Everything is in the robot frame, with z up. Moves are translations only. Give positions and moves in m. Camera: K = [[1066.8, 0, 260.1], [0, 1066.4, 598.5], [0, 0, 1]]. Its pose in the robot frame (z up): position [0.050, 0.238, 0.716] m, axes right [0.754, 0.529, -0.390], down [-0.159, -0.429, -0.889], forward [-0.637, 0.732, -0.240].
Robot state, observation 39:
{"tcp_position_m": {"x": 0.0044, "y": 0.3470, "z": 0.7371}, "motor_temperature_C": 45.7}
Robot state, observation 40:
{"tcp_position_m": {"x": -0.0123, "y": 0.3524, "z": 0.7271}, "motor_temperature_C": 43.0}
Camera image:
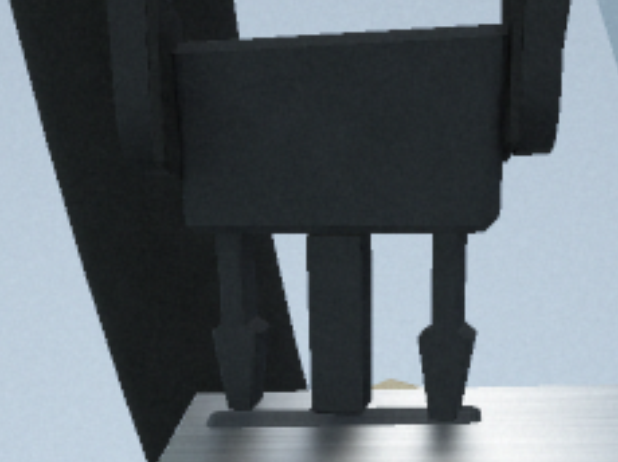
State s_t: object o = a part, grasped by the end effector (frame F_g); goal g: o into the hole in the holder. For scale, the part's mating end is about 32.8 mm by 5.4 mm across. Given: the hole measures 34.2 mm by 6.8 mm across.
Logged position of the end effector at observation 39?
{"x": 0.0044, "y": 0.3470, "z": 0.7371}
